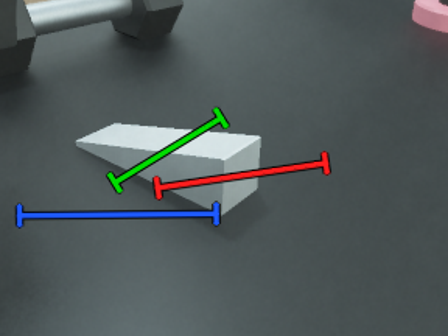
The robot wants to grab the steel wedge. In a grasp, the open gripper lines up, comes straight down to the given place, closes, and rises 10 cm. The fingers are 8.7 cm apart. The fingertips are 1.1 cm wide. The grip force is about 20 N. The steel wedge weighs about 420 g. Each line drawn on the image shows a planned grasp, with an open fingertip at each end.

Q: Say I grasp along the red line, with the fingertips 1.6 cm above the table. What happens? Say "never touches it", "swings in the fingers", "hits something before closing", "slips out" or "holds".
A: slips out
